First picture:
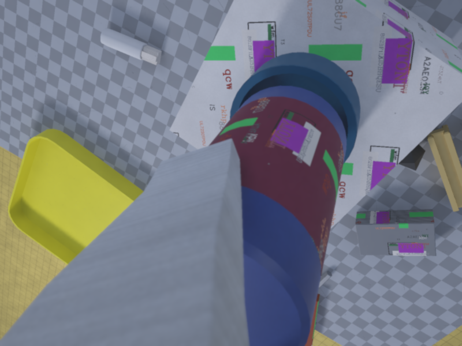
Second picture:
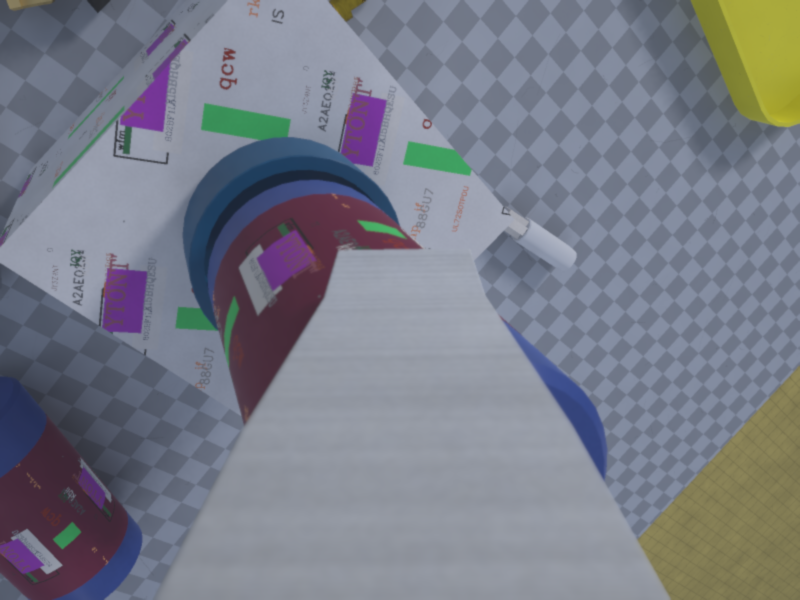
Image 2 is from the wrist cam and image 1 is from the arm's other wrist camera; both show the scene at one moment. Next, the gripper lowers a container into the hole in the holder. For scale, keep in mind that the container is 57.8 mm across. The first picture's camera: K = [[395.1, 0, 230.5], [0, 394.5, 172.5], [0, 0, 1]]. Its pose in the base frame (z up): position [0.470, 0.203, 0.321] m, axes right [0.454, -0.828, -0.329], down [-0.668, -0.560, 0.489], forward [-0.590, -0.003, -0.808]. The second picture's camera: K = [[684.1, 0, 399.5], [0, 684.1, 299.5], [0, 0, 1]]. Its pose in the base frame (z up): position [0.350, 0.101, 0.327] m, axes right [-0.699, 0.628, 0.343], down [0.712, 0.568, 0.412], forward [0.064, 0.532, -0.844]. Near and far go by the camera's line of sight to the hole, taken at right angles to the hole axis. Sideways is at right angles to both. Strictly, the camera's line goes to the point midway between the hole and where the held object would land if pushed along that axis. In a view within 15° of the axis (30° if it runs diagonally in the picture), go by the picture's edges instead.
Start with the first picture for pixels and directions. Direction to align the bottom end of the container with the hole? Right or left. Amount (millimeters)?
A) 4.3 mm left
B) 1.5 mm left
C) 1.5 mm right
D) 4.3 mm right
B
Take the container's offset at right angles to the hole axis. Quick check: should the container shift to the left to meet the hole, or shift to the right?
It should shift to the left.
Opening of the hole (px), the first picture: (290, 128)
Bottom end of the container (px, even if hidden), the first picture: (287, 139)
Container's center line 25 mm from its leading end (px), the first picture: (276, 163)
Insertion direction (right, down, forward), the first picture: [0.33, -0.49, 0.81]
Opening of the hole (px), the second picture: (301, 262)
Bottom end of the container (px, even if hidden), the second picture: (306, 273)
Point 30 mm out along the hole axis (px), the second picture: (325, 302)
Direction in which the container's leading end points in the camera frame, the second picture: [-0.34, -0.40, 0.85]
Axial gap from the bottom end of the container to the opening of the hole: 11.5 mm
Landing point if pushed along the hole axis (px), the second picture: (298, 259)
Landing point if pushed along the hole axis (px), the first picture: (292, 130)
